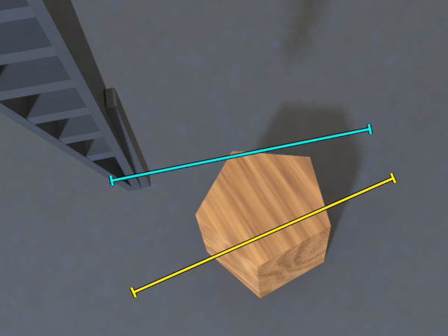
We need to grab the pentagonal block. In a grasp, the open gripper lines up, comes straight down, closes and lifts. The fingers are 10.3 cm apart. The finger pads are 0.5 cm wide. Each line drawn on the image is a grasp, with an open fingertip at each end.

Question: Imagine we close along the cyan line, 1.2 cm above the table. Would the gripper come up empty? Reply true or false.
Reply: true
